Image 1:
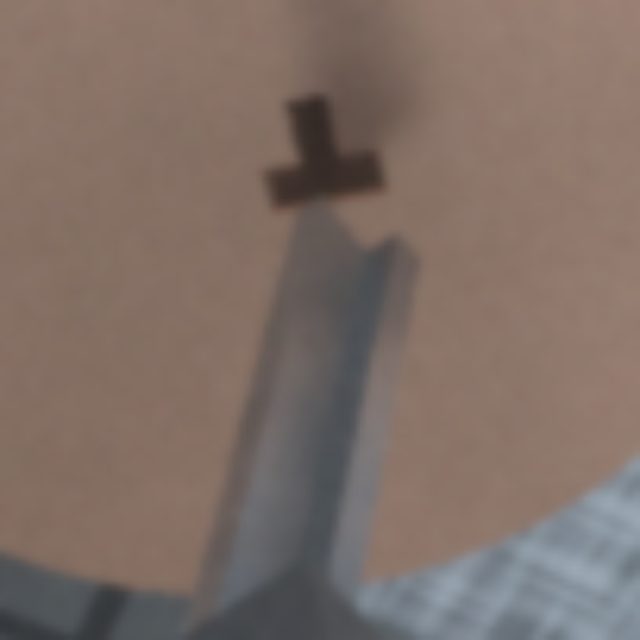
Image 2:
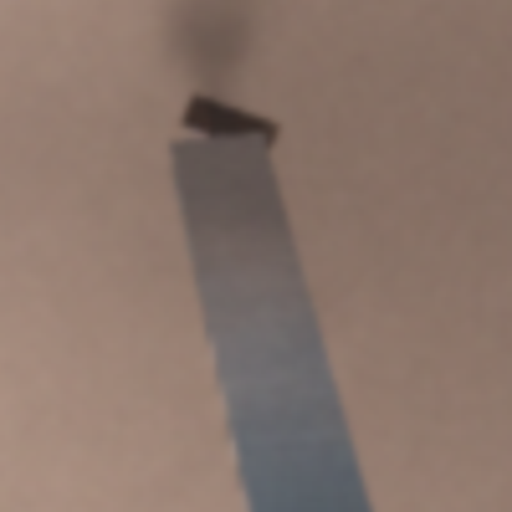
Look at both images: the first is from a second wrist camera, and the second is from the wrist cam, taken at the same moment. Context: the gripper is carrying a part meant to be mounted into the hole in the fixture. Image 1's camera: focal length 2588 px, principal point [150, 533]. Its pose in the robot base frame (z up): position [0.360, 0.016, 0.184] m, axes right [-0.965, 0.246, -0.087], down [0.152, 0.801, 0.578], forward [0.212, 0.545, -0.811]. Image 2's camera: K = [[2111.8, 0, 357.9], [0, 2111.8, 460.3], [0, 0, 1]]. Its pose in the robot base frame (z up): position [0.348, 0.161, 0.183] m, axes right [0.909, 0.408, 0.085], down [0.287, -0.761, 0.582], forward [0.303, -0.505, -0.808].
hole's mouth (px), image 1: [318, 150]
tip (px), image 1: [342, 246]
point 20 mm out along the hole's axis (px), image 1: [306, 307]
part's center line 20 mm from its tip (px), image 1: [300, 426]
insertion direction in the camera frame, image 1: [0.09, -0.58, 0.81]
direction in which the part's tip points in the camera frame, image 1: [0.18, -0.59, 0.78]
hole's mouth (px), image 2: [220, 150]
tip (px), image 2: [218, 178]
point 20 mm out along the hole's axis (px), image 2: [229, 279]
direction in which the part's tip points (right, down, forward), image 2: [-0.17, -0.60, 0.78]
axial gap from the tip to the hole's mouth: 9.4 mm
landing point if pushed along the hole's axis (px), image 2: [214, 121]
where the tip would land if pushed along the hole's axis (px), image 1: [346, 175]
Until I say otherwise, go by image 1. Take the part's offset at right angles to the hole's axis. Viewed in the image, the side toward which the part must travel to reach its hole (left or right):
Left
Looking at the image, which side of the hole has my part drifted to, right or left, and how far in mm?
Right, 1.9 mm
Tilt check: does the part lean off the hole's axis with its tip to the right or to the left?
right
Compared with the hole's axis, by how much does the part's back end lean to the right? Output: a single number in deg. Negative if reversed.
-5
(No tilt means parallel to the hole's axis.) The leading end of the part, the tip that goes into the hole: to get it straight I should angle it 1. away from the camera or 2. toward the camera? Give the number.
1
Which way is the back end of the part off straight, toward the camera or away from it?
Away from the camera, by 2°.
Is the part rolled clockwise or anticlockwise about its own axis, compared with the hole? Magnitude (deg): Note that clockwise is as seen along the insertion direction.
anticlockwise, 24 degrees
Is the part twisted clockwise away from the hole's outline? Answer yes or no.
No
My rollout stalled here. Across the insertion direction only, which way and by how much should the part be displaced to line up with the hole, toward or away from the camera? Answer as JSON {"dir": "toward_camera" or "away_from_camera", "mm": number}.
{"dir": "toward_camera", "mm": 1.7}
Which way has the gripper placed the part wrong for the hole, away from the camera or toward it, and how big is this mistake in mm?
Away from the camera, 1.7 mm.
